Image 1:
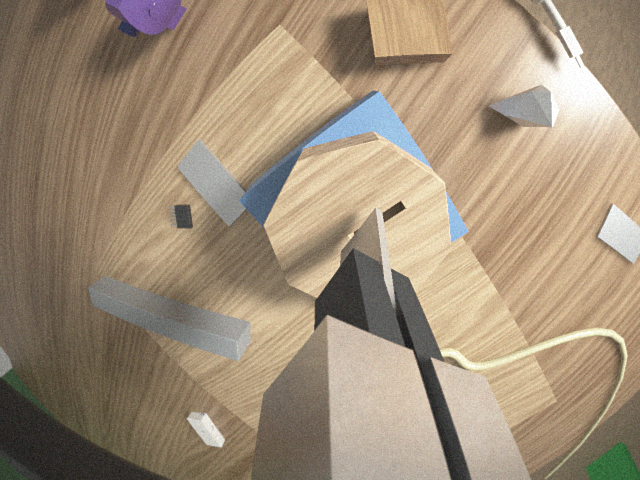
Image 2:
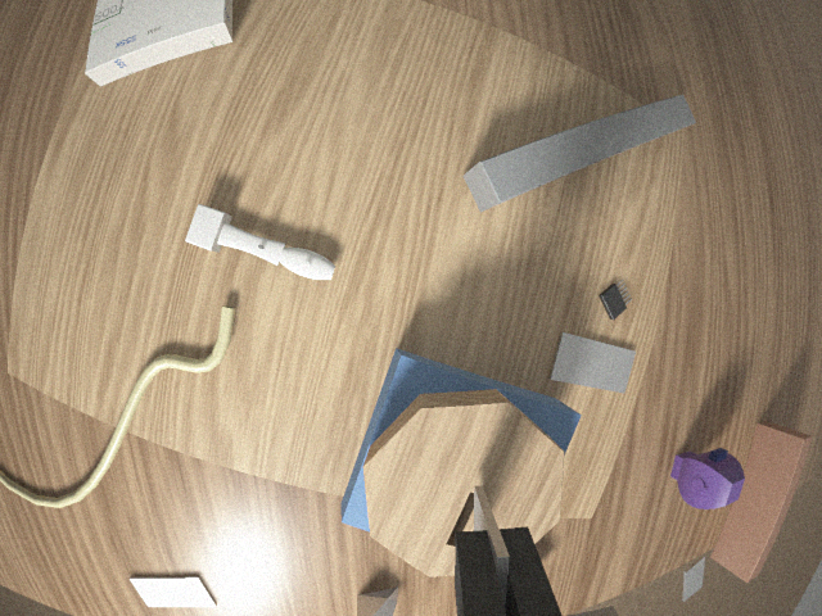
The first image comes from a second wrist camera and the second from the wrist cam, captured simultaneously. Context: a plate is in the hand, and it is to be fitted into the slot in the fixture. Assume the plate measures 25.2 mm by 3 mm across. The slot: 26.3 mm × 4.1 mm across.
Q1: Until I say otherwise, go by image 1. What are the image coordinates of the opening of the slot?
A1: [377, 222]
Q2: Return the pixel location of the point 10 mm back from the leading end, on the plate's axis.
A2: [361, 246]
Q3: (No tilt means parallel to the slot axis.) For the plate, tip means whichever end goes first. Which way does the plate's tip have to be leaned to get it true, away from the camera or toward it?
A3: Away
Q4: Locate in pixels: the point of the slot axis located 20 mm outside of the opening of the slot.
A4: [382, 246]
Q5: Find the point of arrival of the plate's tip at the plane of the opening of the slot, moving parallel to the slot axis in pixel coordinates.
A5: [359, 225]
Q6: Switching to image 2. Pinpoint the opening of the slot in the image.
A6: [462, 520]
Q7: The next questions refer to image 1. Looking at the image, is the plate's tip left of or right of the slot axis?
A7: left
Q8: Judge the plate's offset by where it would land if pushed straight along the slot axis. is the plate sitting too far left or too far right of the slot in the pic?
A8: too far left
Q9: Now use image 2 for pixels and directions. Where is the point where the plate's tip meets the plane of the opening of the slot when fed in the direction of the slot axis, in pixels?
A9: [475, 508]
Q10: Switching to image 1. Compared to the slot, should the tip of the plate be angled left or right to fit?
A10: Left.
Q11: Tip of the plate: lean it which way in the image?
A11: Left
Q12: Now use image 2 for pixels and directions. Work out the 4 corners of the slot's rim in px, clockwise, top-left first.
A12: [470, 492], [480, 494], [455, 546], [446, 544]
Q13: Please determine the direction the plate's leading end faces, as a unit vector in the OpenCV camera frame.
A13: [0.02, 0.11, 0.99]
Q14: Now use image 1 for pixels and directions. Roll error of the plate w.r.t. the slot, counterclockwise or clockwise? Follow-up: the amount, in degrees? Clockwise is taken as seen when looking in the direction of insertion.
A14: 21° counterclockwise
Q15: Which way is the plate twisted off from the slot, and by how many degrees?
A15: Counterclockwise, 21°
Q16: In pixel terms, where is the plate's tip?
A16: [360, 231]
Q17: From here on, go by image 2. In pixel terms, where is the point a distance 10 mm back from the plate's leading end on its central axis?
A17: [481, 526]
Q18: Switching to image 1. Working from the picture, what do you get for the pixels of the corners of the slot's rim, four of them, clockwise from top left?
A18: [348, 235], [400, 201], [405, 208], [354, 242]
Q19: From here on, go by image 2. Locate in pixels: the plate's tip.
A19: [477, 515]
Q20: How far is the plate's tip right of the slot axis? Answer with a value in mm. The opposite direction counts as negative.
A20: 6.1
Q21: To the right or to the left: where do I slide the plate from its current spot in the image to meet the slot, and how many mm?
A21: To the left, 6.1 mm
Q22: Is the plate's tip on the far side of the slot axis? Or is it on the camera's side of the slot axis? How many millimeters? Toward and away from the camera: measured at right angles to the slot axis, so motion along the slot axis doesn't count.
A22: 4.0 mm to the camera's side
